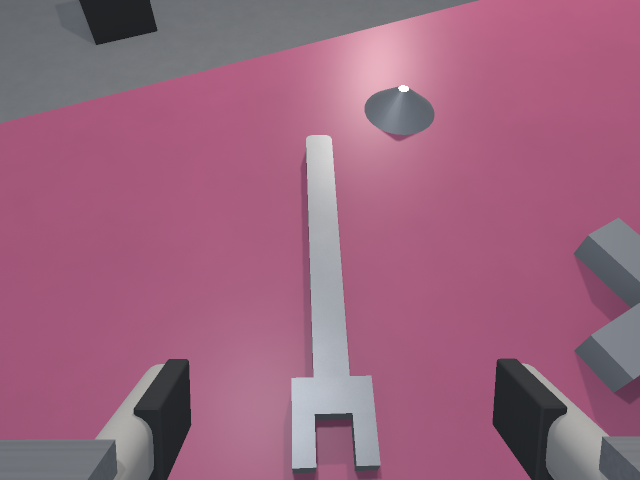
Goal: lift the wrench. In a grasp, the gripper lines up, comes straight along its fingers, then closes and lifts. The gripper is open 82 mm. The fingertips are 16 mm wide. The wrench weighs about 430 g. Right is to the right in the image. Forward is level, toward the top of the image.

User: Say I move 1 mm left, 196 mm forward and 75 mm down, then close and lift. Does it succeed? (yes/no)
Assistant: no

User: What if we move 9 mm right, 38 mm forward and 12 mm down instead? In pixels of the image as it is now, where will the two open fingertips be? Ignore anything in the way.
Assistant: (242, 292) and (487, 293)

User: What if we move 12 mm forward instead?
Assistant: (197, 349) and (484, 349)

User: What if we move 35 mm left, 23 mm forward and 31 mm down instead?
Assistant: (114, 356) and (352, 356)
